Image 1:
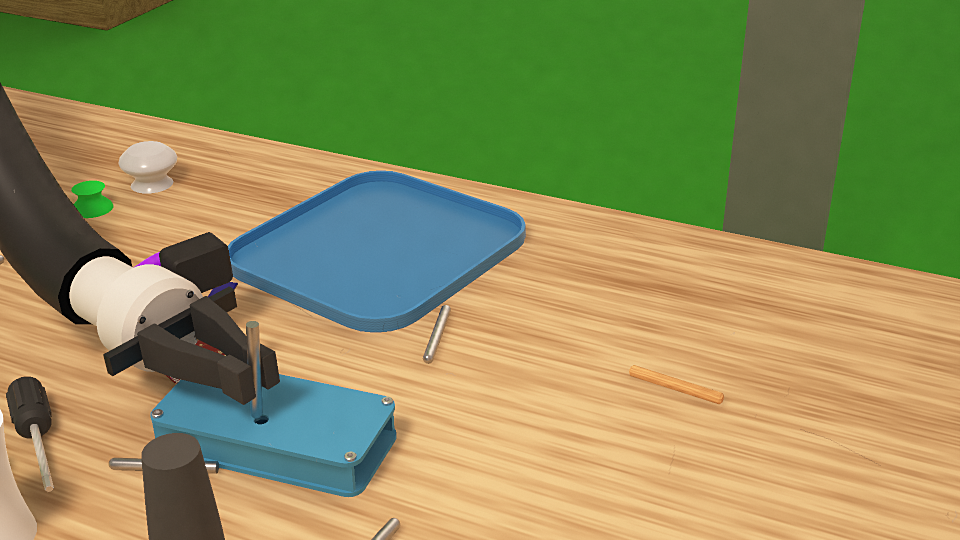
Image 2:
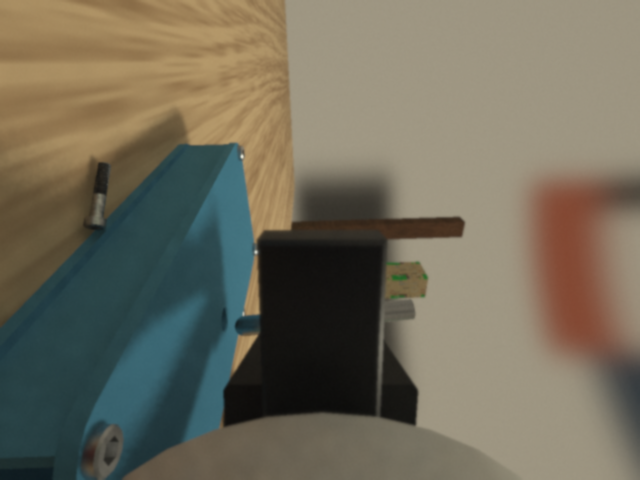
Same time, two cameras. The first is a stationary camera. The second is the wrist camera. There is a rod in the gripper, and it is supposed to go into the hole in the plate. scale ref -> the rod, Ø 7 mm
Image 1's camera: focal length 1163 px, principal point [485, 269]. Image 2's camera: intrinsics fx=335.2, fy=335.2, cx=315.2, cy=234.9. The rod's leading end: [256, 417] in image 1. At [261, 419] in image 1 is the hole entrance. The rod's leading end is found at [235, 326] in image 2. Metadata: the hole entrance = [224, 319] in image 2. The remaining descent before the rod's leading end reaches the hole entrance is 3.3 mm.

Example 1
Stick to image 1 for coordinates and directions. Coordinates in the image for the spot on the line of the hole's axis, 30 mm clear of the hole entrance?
[255, 376]
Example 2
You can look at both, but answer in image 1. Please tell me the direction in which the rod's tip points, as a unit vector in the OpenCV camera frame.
[-0.06, 0.87, 0.50]
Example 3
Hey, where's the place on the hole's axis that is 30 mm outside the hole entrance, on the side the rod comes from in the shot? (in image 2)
[312, 316]
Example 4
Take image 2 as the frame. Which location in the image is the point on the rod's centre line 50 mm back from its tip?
[377, 312]
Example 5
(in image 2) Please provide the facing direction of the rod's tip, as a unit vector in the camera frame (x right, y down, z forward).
[-1.00, 0.09, -0.04]
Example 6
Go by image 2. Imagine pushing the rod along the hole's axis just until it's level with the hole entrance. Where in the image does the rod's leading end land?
[225, 327]
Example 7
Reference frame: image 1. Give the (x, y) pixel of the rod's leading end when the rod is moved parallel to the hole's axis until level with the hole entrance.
[257, 421]
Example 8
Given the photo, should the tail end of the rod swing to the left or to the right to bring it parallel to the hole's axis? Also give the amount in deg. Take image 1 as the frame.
left, 4°
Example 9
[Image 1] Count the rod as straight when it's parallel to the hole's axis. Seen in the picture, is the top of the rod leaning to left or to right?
right
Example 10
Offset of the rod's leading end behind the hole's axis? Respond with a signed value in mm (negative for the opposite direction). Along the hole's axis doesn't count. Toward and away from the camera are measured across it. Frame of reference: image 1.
-1.6
